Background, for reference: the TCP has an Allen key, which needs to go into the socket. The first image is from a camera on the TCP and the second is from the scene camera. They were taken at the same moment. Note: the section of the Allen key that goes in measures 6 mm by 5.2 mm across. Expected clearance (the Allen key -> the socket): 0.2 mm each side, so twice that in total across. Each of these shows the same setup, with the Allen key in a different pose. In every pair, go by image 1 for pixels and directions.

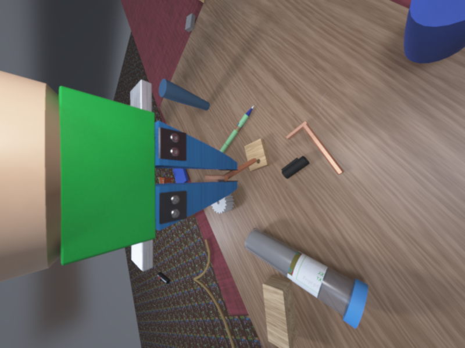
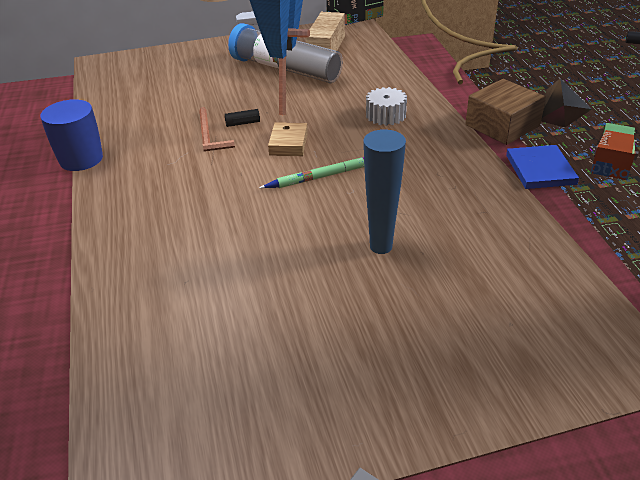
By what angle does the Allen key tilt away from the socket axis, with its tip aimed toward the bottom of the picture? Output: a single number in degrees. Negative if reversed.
-19
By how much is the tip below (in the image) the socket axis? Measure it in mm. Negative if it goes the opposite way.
-1.0
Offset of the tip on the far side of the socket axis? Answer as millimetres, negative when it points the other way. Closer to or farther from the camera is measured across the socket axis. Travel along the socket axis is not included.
-2.1

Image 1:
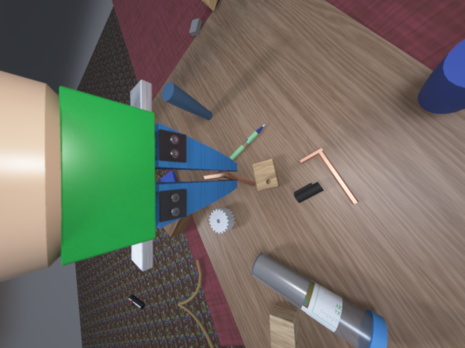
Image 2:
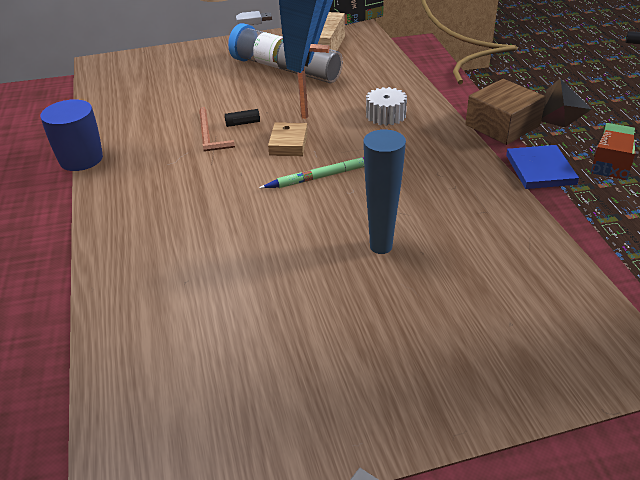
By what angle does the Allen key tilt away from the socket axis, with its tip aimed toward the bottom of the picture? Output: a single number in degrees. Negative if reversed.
7
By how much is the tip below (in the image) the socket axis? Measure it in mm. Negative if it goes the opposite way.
4.6
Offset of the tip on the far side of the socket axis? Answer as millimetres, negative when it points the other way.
14.8
